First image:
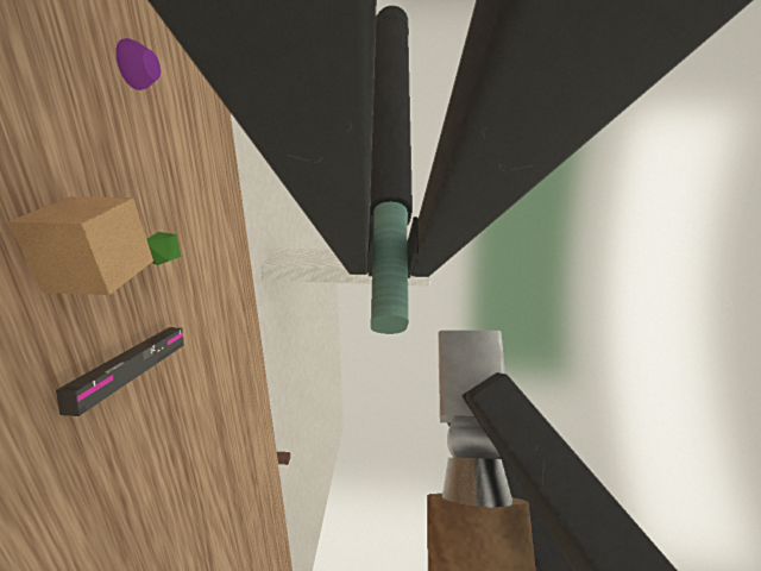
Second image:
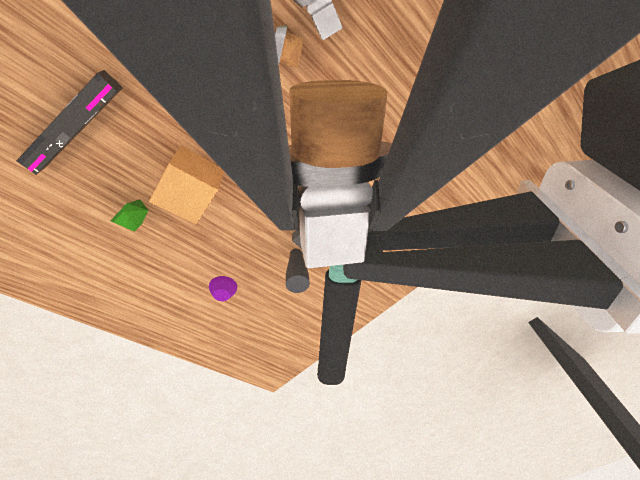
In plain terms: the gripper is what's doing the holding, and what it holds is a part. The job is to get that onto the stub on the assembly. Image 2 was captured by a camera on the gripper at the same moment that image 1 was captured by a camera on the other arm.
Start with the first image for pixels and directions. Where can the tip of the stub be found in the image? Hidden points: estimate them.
(389, 325)

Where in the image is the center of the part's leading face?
(466, 340)

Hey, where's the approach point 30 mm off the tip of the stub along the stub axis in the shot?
(388, 440)

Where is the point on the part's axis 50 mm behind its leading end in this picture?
(477, 534)

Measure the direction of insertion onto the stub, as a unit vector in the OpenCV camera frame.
[0.02, -0.89, 0.45]

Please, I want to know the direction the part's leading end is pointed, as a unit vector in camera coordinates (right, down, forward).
[0.04, -0.91, 0.42]

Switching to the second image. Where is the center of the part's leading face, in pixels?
(331, 251)

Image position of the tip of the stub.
(350, 217)

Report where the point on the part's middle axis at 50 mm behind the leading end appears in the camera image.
(336, 125)

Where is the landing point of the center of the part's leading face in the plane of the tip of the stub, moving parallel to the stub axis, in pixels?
(331, 252)

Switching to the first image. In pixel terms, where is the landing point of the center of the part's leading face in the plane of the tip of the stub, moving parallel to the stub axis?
(466, 338)

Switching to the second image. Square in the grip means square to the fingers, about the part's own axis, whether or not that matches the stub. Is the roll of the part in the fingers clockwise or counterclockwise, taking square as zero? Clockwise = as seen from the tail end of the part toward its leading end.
counterclockwise

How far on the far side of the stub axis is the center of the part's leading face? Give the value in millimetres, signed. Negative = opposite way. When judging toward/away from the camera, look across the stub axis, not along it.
-25

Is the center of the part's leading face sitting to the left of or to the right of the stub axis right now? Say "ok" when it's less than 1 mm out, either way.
left

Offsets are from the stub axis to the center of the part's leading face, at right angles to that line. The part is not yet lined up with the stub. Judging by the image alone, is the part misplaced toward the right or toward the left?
Toward the left

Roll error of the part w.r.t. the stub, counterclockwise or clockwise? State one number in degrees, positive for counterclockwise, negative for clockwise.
+10

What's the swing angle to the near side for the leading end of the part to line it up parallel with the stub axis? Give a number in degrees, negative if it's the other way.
-1

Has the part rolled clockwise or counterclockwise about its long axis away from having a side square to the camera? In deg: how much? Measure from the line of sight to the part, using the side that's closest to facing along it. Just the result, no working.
counterclockwise, 13°

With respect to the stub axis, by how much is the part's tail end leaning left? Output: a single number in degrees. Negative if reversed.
+2

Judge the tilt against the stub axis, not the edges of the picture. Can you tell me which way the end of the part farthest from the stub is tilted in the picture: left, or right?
Left
